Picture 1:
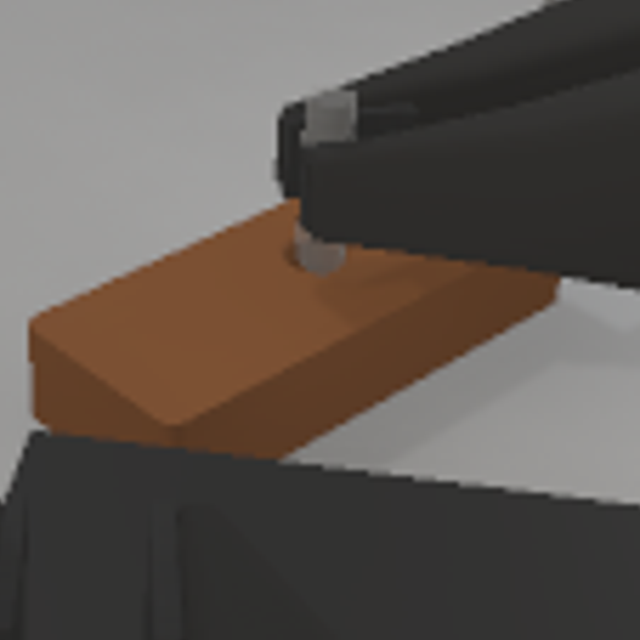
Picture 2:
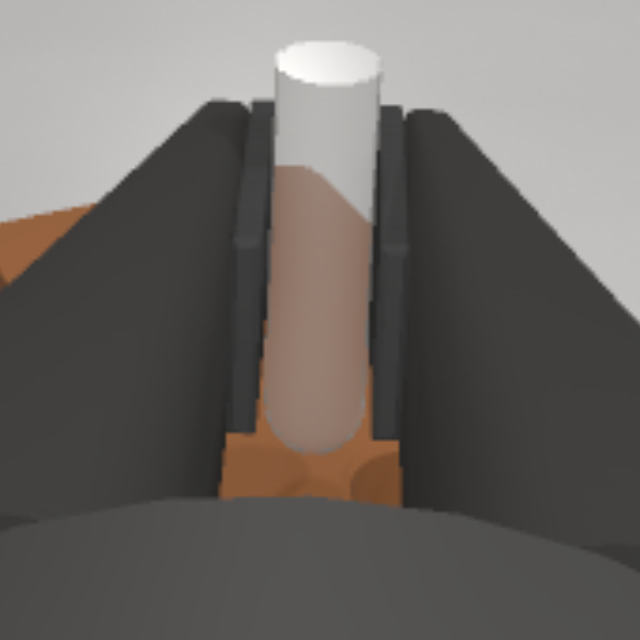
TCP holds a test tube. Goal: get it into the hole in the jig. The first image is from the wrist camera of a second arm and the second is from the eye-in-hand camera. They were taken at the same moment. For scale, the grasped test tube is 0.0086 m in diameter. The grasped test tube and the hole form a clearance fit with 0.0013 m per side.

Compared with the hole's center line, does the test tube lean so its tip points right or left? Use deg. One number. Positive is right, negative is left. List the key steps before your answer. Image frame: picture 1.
Tip at [319, 270]
30 mm back along its center line: [330, 123]
If it were straight, that would be at [330, 123]
The difference has a component of 0.1 px left
At about 5.85 px/mm, that's 0.1 / 5.85 = 0.0 mm
Its rear end leans asin(0.0 / 30) = 0° that way
Answer: 0
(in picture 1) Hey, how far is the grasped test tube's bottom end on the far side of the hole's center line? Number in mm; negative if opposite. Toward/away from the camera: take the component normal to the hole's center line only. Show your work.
Picture 1: tip at [319, 270], hole at [314, 253]
Picture 2: tip at [312, 443], hole at [415, 484]
Let g be the gap along the axis, d the offset away from picture 1's camera, and s the offset to the right in picture 1
s ≈ 1.2 mm
In picture 1 it looks -3.0 mm out along the axis: 0.85 g + 0.53 d = -3.0
In picture 2 it looks -9.0 mm across the axis (right is positive): 0.96 d - 0.28 s = -9.0
Solving: g = 2.1 mm, d = -9.0 mm
Answer: -9.0
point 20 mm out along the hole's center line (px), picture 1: [320, 159]
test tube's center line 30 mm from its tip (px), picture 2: [326, 120]
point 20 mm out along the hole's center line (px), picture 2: [427, 271]
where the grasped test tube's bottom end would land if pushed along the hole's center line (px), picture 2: [311, 464]
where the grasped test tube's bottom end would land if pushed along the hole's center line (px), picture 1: [319, 279]
